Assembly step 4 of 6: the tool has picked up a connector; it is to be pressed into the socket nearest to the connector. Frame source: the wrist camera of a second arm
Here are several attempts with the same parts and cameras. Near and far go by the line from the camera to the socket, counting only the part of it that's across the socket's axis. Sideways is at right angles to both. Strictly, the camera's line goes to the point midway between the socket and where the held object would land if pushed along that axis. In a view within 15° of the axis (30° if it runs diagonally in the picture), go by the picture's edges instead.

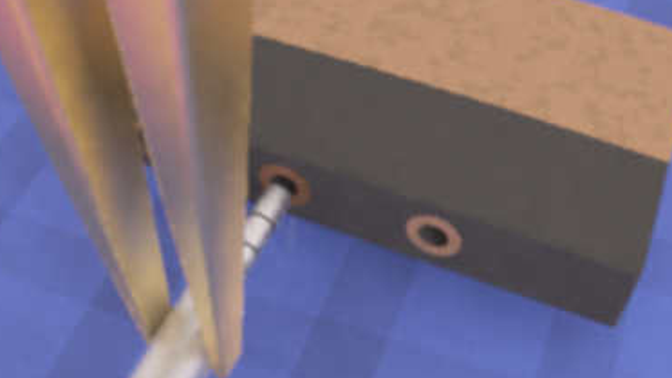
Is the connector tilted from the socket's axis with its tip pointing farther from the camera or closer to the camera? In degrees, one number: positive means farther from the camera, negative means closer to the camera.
0.0
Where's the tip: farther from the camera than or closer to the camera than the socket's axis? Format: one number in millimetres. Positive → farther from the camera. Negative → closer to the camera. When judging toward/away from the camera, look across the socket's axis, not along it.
0.0
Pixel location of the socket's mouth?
[284, 185]
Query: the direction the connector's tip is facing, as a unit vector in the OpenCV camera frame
[0.41, -0.74, 0.54]

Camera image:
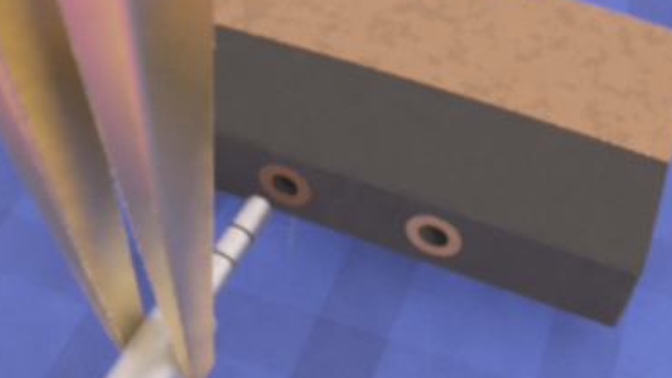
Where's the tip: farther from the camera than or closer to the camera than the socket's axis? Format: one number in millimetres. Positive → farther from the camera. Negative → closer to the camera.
1.1
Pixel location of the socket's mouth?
[284, 185]
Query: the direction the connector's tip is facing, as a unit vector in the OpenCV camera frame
[0.45, -0.72, 0.53]

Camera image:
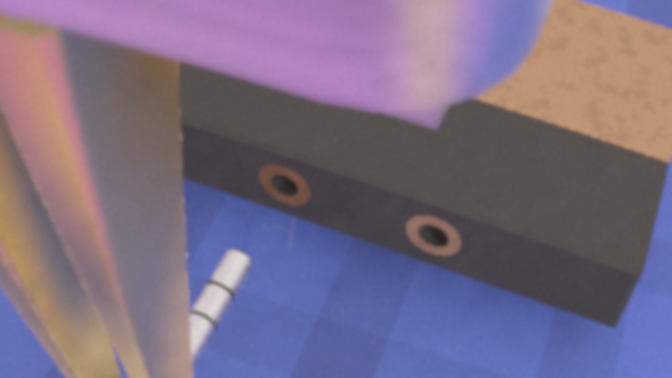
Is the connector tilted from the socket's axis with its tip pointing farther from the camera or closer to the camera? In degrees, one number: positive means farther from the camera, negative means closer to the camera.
0.0
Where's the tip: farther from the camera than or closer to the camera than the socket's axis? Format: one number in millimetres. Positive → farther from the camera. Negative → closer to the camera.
0.0
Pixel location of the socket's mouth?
[284, 185]
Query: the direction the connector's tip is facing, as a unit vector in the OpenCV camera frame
[0.41, -0.74, 0.54]

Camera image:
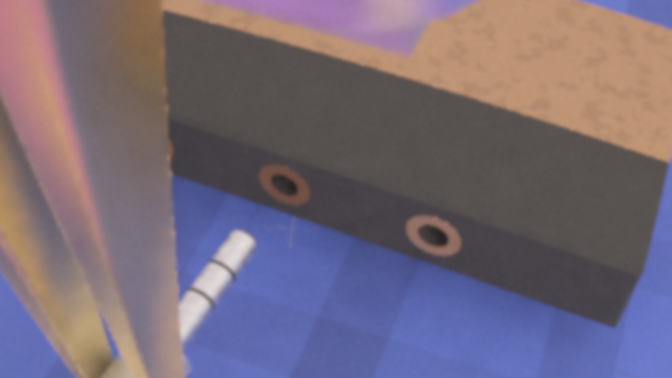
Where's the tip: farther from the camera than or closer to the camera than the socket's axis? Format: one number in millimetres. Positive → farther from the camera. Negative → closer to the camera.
-2.9
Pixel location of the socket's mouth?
[284, 185]
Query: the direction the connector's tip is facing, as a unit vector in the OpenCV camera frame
[0.49, -0.70, 0.51]

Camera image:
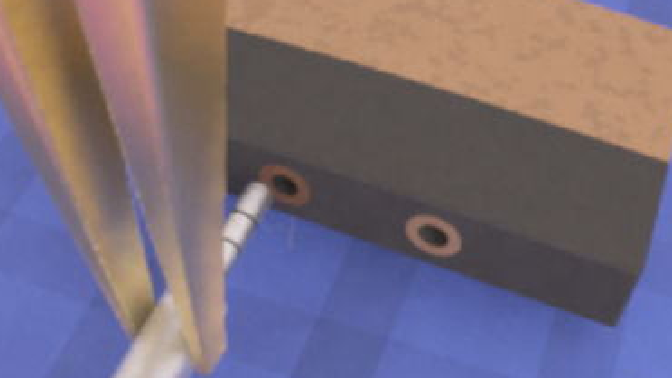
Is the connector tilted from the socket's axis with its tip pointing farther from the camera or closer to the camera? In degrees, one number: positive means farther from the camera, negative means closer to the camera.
1.1
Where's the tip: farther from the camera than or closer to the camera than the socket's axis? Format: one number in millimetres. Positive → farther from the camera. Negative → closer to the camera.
1.7
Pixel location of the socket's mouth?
[284, 185]
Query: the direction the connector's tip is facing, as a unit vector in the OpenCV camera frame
[0.39, -0.74, 0.55]

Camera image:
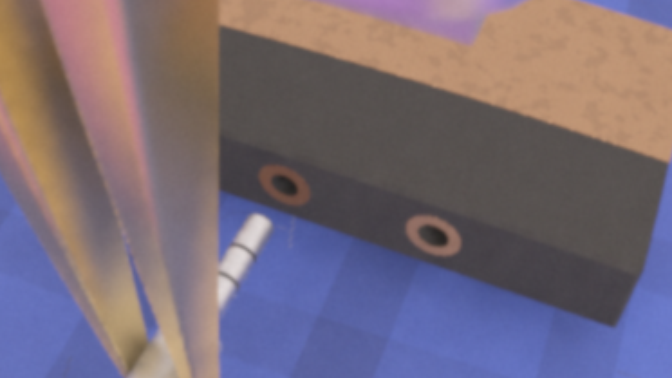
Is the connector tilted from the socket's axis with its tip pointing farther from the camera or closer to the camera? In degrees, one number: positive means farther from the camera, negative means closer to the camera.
-0.2
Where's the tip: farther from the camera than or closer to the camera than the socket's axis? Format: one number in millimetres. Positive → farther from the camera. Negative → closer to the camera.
0.0
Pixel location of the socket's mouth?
[284, 185]
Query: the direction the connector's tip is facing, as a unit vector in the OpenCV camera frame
[0.42, -0.73, 0.53]

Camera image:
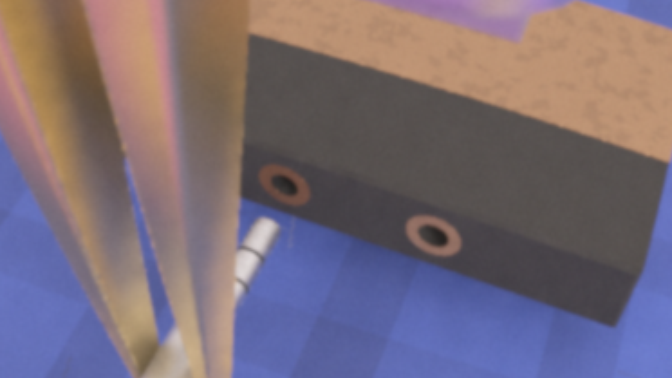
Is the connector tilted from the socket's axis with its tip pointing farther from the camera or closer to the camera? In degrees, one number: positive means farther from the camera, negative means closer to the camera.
1.1
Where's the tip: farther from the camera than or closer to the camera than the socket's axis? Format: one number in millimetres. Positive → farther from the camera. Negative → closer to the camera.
1.1
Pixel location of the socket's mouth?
[284, 185]
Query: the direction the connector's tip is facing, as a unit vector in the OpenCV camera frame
[0.40, -0.73, 0.55]

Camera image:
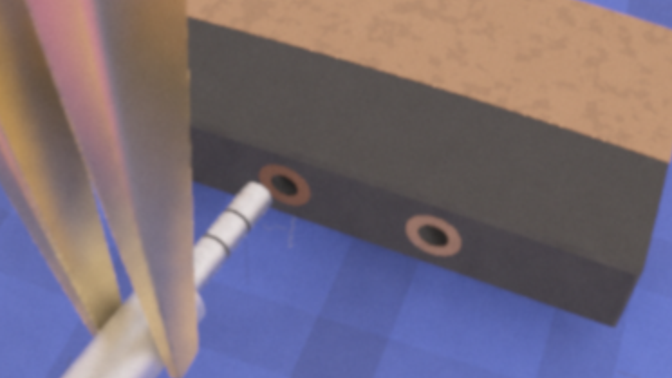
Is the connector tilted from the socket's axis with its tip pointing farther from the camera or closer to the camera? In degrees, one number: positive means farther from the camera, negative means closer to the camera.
3.5
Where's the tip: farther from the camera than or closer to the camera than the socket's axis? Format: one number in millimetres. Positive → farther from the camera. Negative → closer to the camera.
-10.2
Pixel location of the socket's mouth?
[284, 185]
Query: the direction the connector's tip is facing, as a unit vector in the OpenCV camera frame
[0.48, -0.65, 0.59]
